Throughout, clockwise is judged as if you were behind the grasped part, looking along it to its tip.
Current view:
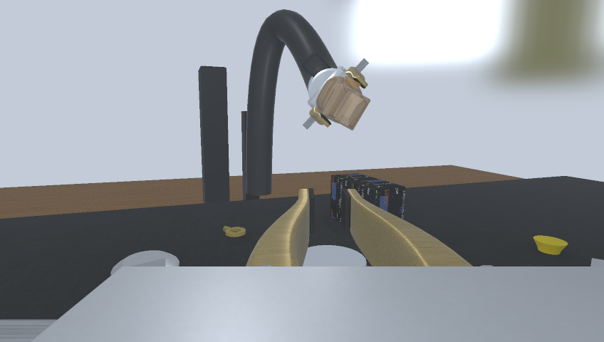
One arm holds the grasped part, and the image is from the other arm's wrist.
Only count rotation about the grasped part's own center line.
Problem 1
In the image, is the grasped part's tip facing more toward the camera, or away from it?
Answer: toward
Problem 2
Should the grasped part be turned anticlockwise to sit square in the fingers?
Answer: yes
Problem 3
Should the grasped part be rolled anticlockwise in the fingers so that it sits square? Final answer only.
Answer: yes
